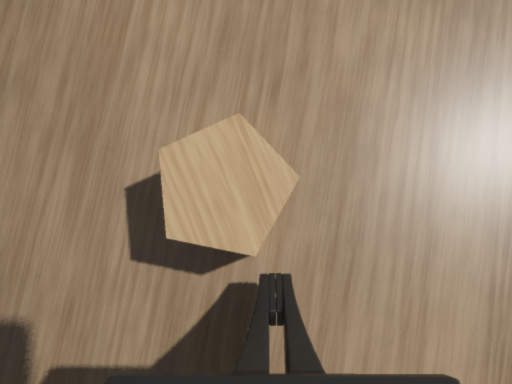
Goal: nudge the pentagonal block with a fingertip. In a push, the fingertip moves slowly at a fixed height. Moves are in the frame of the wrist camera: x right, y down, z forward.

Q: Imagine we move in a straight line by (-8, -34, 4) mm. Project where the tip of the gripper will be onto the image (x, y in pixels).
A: (255, 195)

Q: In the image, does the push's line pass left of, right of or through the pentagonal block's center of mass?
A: Right of it

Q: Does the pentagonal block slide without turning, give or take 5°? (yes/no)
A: no
